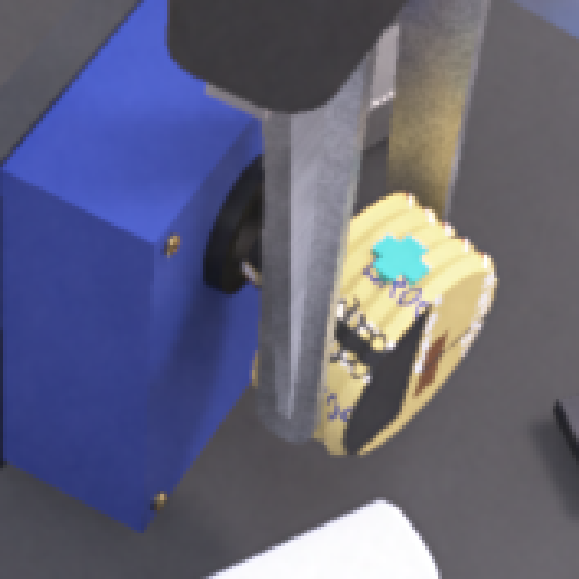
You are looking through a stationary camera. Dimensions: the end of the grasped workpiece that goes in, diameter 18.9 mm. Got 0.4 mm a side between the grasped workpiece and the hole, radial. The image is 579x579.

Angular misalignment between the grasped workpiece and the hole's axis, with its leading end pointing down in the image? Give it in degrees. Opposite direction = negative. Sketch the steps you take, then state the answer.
Leading end at [273, 240]
30 mm back along its center line: [384, 333]
If it were straight, that would be at [405, 303]
The difference has a component of 35.4 px down in the image
At about 5.09 px/mm, that's 35.4 / 5.09 = 7.0 mm
Its back end leans asin(7.0 / 30) = 13° that way, so its leading end points up in the image
Answer: -13

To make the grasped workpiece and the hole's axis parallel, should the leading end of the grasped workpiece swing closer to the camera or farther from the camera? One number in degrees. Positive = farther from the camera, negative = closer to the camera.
-4
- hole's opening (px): [258, 228]
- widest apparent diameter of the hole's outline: 97 px
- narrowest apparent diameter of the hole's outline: 27 px
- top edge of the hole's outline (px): [278, 184]
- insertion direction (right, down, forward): [-0.86, -0.36, 0.37]
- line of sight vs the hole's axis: 74°
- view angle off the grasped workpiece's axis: 71°
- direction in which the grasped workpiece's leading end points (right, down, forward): [-0.71, -0.54, 0.45]
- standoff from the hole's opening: 4.9 mm
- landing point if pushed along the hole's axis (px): [252, 230]
